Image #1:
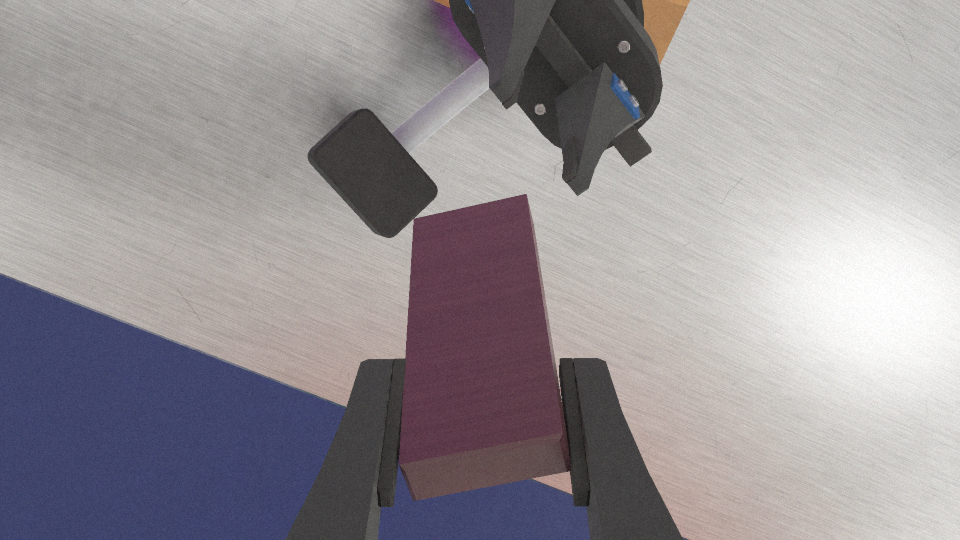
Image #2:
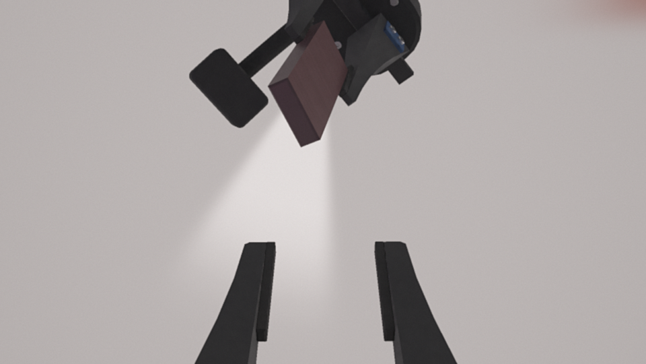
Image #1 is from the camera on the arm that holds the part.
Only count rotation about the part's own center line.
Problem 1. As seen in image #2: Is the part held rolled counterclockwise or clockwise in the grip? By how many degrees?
clockwise, 13°
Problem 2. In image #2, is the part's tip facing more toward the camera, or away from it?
toward
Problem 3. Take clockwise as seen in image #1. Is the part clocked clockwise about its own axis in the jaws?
no
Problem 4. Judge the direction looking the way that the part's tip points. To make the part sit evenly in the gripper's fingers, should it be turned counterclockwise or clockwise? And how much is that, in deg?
clockwise, 13°
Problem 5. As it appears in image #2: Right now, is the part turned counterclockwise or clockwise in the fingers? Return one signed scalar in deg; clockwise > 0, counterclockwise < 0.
+13
